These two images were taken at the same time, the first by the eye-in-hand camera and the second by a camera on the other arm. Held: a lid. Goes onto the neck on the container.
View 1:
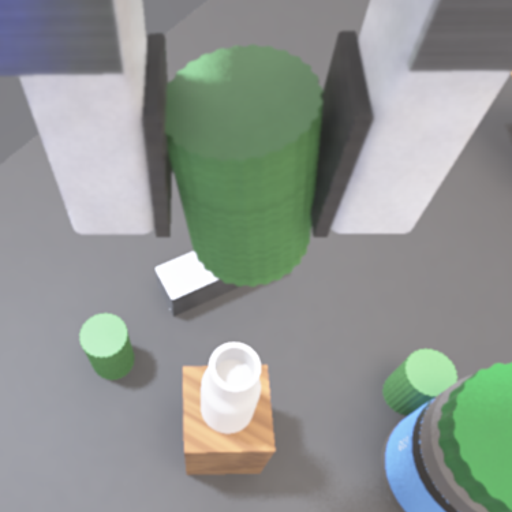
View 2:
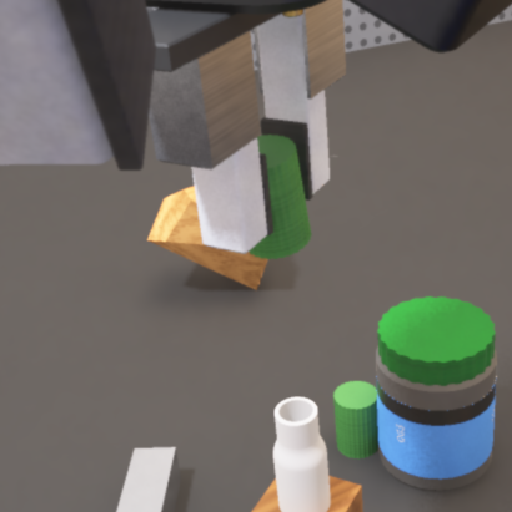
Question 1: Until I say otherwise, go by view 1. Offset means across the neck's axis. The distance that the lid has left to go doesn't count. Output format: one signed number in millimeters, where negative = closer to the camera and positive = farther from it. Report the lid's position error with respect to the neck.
-1
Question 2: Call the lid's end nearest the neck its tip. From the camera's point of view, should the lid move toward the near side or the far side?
Toward the far side.
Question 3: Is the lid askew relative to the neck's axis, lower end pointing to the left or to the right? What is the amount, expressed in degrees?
Right, 8°
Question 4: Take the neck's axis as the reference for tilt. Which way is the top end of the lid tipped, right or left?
It's tipped left.
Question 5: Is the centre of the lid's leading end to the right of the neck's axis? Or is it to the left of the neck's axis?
Left
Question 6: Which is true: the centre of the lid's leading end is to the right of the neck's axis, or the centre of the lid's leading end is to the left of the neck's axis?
Left
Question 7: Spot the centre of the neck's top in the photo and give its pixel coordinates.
(235, 366)
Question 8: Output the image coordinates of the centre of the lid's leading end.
(250, 235)
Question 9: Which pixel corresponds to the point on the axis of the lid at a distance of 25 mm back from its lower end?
(241, 127)
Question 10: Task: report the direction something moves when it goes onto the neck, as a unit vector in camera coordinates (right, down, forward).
[0.02, 0.45, 0.89]
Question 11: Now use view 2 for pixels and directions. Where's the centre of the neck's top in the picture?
(295, 410)
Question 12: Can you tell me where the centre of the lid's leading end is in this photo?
(277, 238)
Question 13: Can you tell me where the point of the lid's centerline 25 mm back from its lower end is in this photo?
(262, 167)
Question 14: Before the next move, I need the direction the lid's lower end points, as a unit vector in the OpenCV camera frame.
[0.16, 0.79, 0.59]
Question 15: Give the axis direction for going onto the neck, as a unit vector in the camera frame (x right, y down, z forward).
[0.07, 0.86, 0.51]
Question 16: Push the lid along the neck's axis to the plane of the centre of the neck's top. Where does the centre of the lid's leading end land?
(295, 414)
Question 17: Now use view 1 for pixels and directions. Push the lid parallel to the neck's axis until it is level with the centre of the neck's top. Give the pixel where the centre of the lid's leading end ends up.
(228, 368)
